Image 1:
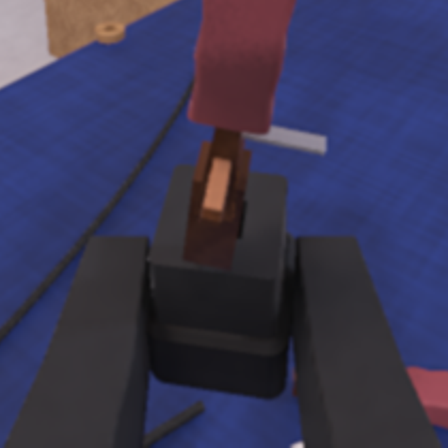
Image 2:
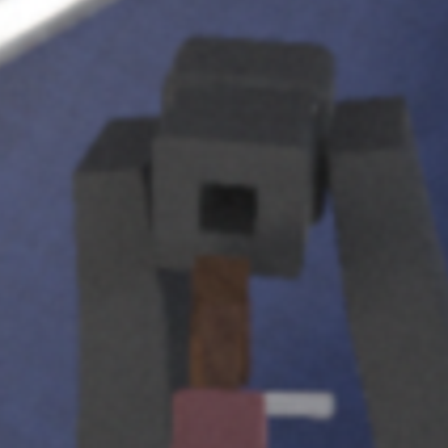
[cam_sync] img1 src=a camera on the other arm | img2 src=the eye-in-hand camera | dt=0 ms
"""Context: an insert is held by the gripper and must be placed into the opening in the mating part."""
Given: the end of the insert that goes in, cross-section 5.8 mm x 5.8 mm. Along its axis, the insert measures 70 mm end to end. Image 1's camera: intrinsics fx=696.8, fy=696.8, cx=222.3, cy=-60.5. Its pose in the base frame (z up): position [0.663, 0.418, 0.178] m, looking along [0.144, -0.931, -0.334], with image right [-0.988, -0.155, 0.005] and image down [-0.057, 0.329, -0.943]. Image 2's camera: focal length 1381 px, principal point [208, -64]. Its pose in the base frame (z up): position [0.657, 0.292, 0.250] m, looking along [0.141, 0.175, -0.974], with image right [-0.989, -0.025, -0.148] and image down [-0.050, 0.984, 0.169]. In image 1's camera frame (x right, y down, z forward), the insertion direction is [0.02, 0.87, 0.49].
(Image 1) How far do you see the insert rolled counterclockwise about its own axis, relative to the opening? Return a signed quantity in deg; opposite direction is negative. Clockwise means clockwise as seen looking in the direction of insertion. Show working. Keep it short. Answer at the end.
Across its tip, its midline runs from [186, 240] to [234, 250]
Matched to the opening, that would run from [186, 240] to [234, 250]
So it's rolled about 0°
=> 0
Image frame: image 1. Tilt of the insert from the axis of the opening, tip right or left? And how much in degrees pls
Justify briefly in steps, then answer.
Tip at [210, 245]
30 mm back along its center line: [241, 51]
If it were straight, that would be at [200, 44]
The difference has a component of 40.7 px right
At about 10.17 px/mm, that's 40.7 / 10.17 = 4.0 mm
Its tail end leans asin(4.0 / 30) = 8° that way, so its tip points left
=> 8 degrees left
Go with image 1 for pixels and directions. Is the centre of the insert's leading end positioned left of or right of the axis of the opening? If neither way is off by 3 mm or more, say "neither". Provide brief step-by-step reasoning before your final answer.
Tip at [210, 245], opening at [221, 216]
Gap along the axis ≈ 2.9 mm
Pushed straight in, it lands at [211, 261]
Its miss has a component of 12.5 px left
Scale that way ≈ 7.95 px/mm
Offset = 12.5 / 7.95 = 1.6 mm
=> neither
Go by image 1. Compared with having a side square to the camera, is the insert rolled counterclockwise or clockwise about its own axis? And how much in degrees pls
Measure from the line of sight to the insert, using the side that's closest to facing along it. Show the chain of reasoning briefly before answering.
Across its tip, its midline runs from [186, 240] to [234, 250]
Square to the camera, that would run from [186, 241] to [234, 249]
So it's rolled about 2° clockwise
=> 2 degrees clockwise
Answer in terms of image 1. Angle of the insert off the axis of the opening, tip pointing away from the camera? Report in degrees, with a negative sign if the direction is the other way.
2
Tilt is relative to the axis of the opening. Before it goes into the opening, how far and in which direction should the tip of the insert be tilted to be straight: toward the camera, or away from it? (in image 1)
2° toward the camera
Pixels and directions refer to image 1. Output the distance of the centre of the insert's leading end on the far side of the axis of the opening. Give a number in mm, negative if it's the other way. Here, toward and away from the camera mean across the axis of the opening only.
-6.5
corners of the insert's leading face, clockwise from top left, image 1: [191, 220], [237, 230], [230, 272], [181, 261]
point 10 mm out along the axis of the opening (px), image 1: [219, 161]
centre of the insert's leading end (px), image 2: [221, 278]
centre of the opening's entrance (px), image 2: [228, 209]
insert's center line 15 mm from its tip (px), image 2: [220, 369]
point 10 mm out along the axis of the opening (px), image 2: [213, 261]
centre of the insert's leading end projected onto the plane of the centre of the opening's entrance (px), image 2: [225, 263]
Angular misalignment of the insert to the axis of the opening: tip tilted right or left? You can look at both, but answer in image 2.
left
